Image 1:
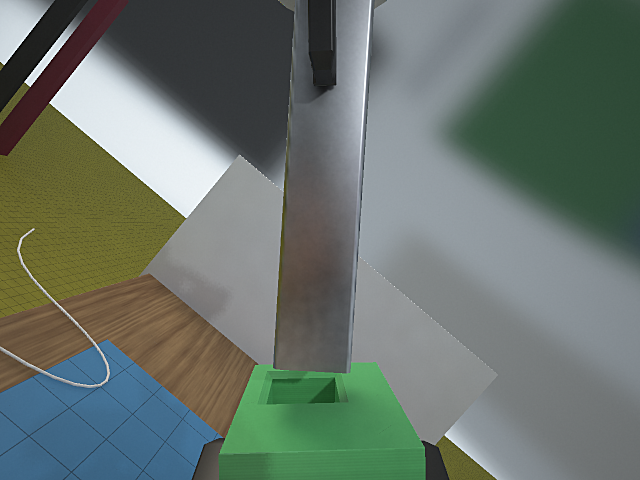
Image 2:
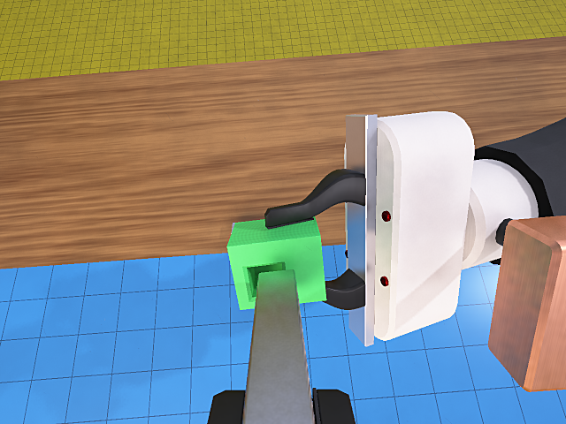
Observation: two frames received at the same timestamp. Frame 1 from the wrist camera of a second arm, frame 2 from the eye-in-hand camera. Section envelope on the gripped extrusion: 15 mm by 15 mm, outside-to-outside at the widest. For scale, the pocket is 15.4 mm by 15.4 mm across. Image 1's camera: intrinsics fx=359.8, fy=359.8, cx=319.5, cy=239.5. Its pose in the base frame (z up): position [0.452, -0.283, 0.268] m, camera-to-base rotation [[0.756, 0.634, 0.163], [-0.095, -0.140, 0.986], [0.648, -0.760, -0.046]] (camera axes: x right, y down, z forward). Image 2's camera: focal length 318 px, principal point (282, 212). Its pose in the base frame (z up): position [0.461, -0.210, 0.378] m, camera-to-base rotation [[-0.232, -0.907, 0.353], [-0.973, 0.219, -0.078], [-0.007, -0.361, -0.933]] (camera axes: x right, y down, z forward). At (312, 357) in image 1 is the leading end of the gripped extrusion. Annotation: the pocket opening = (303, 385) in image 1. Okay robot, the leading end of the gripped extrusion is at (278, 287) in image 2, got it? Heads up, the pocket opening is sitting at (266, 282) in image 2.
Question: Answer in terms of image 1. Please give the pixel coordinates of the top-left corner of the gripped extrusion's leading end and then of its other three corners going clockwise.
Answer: (279, 344), (344, 348), (351, 373), (272, 369)
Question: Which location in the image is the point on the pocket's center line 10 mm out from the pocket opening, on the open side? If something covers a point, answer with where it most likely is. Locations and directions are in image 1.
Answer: (303, 340)
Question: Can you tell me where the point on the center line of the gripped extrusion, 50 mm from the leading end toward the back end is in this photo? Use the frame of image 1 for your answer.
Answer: (327, 118)
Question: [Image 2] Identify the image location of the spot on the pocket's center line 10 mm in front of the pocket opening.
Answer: (265, 295)
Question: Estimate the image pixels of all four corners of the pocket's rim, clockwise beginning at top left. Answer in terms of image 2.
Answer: (246, 269), (281, 265), (286, 295), (251, 299)
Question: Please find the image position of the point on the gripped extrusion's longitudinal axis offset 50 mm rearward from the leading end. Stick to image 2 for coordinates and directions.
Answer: (280, 383)
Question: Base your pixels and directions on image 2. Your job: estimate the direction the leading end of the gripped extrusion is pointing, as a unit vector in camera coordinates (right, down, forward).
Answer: [-0.02, -0.27, 0.96]
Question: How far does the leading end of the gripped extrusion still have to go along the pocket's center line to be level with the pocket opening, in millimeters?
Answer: 8.0 mm
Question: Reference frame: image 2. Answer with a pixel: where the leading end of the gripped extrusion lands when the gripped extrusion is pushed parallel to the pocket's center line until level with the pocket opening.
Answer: (278, 277)
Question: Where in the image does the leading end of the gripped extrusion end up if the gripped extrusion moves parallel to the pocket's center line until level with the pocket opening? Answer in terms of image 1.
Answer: (312, 395)
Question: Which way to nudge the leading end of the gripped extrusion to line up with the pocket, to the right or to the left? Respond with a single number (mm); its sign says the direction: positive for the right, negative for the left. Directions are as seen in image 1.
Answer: -1.9
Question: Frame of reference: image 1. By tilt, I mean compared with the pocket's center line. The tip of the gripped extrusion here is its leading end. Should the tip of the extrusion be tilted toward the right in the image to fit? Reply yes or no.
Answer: yes
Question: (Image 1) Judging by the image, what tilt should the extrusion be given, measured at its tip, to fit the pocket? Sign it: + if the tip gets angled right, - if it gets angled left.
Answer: 4°
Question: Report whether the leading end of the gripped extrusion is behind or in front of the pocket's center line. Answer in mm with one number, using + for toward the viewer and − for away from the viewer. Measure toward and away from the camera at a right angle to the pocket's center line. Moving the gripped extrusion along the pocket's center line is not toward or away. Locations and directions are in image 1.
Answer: 5.5
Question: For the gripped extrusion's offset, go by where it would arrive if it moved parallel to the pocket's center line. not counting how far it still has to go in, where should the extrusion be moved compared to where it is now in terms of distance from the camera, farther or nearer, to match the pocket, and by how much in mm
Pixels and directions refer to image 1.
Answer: farther, 5.5 mm
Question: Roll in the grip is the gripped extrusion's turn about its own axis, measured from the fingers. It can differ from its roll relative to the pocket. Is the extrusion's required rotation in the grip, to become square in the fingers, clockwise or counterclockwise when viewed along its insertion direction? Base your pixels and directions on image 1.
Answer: Clockwise
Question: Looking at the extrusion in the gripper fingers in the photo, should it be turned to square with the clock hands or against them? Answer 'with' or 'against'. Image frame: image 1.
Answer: with
